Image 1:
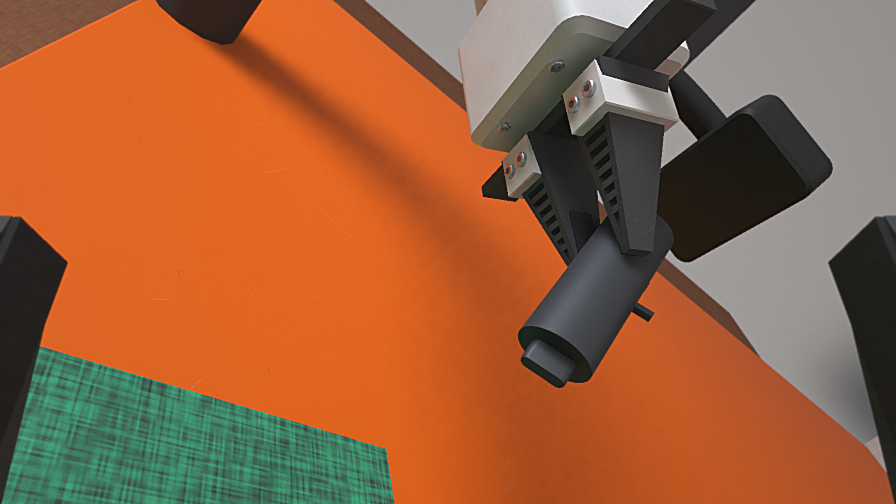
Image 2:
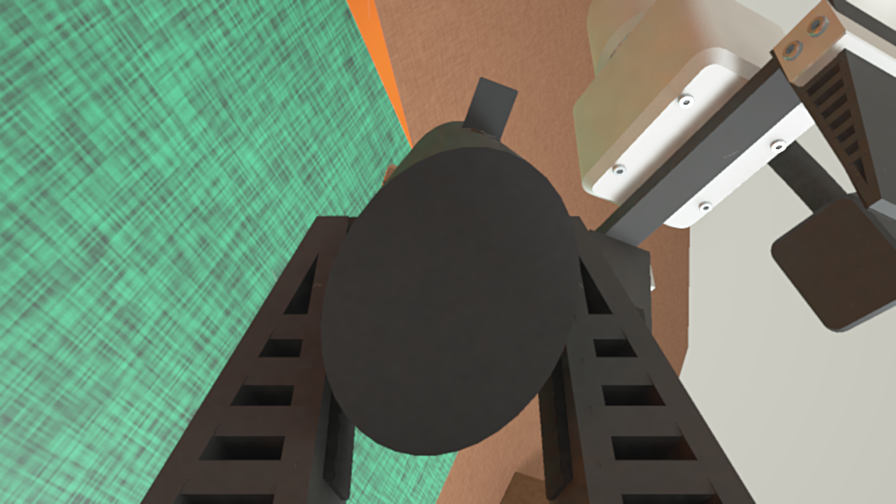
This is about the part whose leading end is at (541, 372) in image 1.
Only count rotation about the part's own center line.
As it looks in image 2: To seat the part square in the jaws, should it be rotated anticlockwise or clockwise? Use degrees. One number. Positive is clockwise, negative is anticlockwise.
-20
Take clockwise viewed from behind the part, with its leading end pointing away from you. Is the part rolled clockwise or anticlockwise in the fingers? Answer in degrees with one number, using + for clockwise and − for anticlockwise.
+20
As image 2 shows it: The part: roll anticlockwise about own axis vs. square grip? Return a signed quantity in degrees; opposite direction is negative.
-20
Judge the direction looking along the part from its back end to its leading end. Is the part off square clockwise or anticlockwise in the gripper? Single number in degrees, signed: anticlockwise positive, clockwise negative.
-20
